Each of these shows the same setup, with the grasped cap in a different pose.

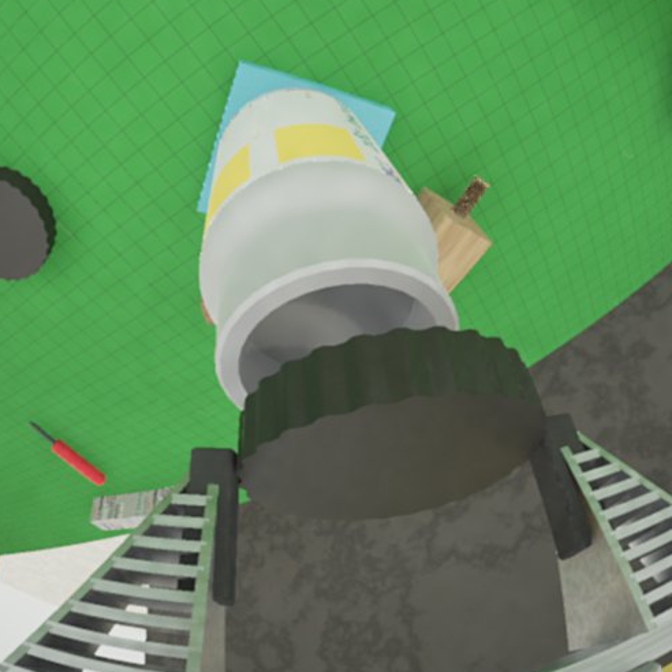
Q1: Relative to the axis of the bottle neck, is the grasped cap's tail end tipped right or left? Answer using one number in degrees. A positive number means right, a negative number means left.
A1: -5
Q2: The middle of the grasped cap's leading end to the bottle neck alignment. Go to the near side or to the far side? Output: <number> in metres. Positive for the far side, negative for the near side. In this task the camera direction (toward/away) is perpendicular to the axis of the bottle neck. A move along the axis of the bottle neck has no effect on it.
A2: -0.0057
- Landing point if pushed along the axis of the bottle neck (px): (374, 375)

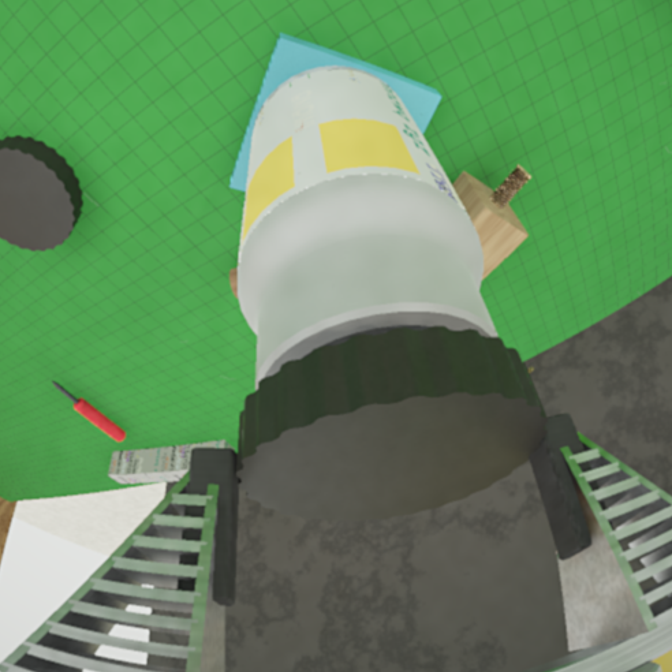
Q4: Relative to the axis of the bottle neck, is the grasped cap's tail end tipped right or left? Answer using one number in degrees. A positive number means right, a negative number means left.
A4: 0
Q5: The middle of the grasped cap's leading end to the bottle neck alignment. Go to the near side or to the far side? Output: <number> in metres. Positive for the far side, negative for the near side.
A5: 0.0000
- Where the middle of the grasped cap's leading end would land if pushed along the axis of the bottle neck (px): (382, 391)

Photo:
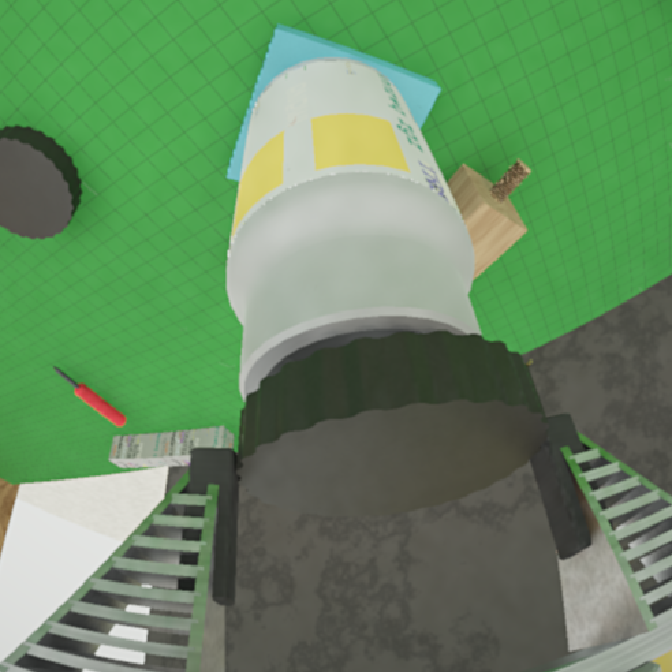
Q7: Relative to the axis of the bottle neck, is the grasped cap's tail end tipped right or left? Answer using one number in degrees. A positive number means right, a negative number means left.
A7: 0
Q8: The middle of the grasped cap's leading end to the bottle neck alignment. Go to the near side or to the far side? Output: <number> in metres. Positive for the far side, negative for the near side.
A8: 0.0002
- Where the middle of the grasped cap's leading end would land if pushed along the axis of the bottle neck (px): (383, 388)

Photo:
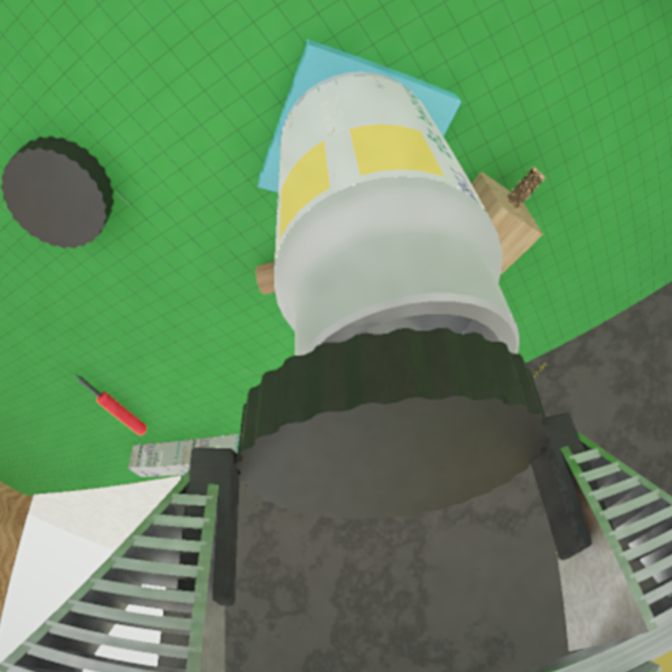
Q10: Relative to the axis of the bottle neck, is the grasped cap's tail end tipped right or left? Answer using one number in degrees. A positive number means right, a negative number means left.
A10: -2
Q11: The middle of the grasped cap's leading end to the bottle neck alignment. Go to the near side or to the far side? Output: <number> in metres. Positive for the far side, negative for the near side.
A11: 0.0062
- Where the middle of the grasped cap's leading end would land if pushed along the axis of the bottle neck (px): (381, 365)

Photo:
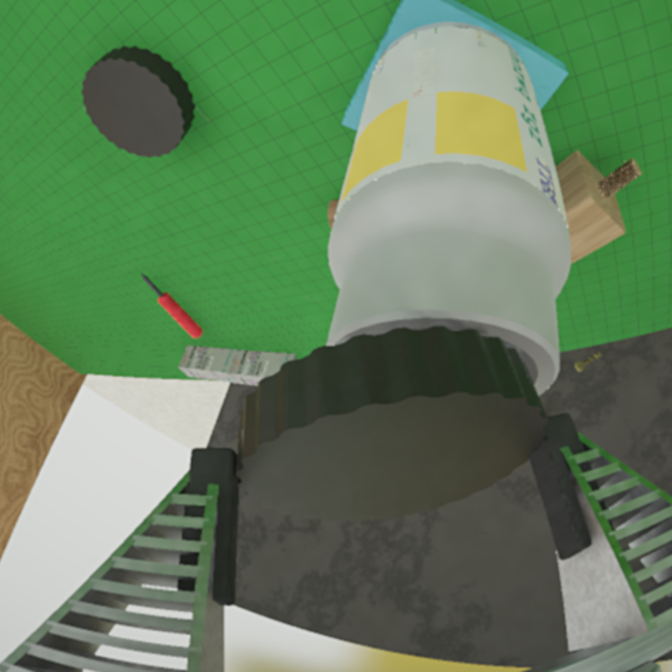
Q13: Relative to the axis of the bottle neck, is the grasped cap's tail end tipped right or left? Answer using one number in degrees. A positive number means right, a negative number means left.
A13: 18
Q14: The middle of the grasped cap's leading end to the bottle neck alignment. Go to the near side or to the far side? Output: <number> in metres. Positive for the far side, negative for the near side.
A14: 0.0041
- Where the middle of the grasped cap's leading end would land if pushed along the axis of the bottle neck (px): (396, 365)

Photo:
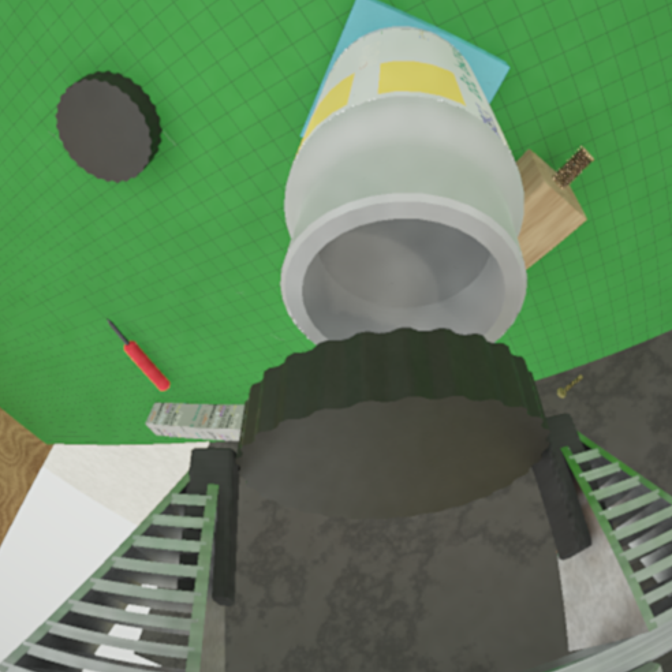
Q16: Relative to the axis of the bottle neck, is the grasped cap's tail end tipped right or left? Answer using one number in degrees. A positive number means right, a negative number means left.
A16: 7
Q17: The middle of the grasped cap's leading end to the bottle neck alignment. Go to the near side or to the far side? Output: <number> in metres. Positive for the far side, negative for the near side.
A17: -0.0122
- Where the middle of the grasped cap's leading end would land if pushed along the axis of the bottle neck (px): (396, 342)

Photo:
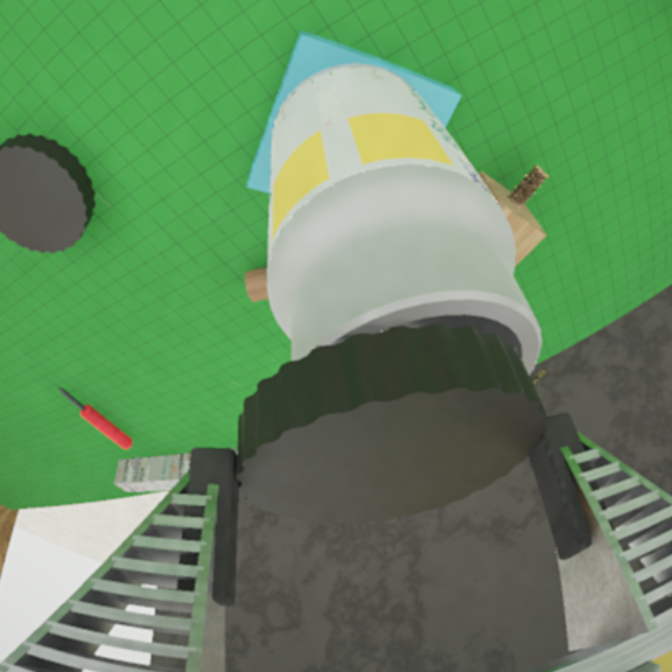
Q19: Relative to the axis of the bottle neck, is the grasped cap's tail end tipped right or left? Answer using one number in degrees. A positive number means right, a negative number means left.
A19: 1
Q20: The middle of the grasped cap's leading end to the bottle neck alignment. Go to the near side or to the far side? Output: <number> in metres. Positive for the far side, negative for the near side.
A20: -0.0014
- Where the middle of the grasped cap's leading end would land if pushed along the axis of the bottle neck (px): (382, 400)

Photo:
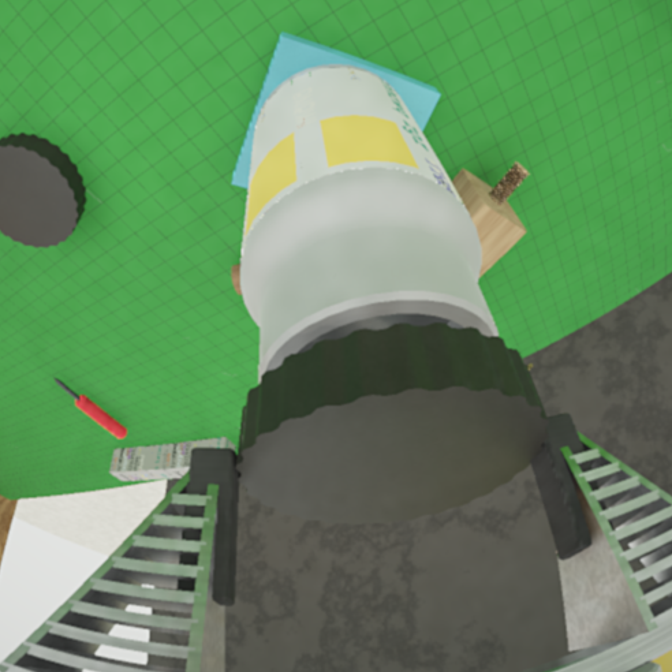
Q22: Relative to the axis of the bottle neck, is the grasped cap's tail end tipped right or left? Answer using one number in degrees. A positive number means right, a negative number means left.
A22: -2
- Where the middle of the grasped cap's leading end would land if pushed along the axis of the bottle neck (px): (381, 380)
